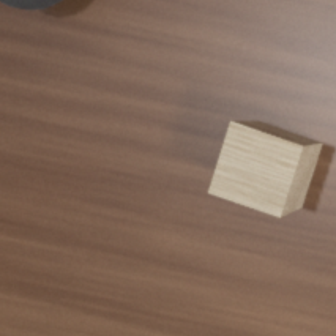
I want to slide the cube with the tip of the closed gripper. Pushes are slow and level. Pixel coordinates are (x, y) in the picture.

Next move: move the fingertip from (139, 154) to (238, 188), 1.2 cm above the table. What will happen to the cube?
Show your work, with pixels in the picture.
In the picture, it goes mostly right.
The center of mass is at (268, 166).
The push's line passes below the center of mass.
Pushing right, below the center of mass, turns it counterclockwise.
Answer: It slides, and turns counterclockwise by about 35° (seen from above).
